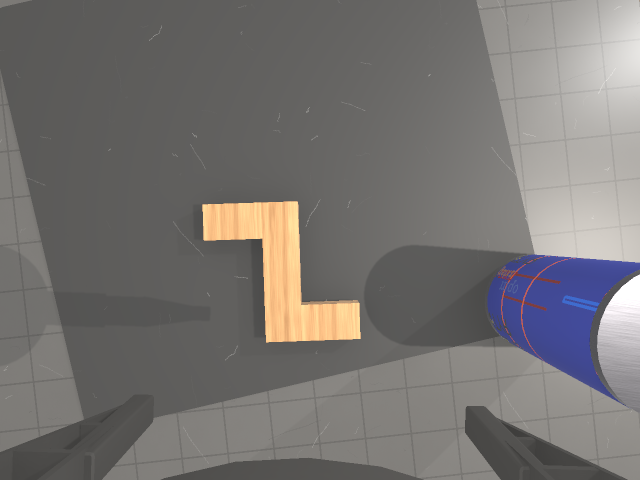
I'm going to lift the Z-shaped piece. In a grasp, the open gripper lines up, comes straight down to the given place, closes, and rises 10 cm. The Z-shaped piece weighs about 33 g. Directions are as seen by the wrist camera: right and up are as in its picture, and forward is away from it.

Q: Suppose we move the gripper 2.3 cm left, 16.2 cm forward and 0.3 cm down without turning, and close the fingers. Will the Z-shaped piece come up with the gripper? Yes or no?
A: No

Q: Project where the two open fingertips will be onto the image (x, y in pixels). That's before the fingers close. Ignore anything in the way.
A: (210, 321) and (352, 326)

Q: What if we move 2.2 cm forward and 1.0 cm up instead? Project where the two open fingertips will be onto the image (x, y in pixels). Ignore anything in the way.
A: (176, 358) and (445, 367)

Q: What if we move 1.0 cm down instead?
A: (154, 441) and (464, 451)
